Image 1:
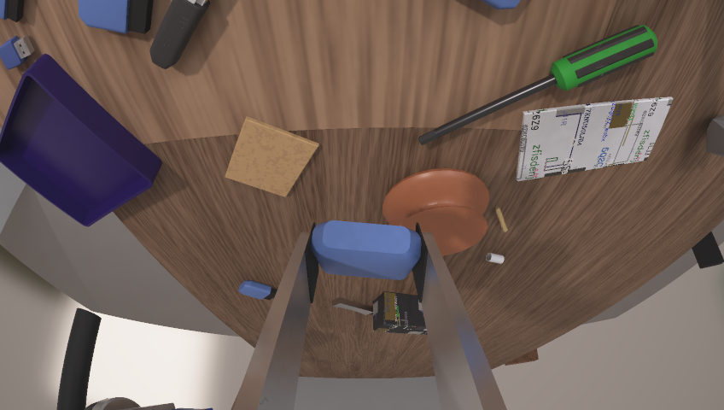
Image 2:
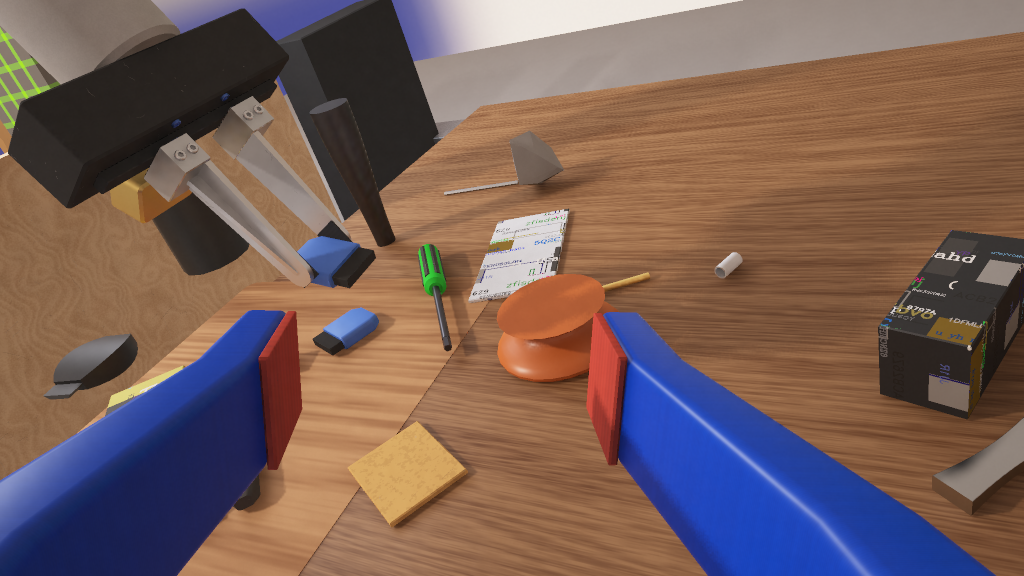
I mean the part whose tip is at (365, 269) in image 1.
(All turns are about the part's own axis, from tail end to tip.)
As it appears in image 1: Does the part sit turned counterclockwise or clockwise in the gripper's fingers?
clockwise

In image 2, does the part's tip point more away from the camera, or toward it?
toward

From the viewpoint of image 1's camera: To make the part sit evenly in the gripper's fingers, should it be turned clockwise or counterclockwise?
counterclockwise

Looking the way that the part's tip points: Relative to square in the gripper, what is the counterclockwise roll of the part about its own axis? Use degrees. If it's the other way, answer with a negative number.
-5.2

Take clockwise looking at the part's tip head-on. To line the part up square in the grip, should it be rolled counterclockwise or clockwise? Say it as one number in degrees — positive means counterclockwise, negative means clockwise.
-5.2
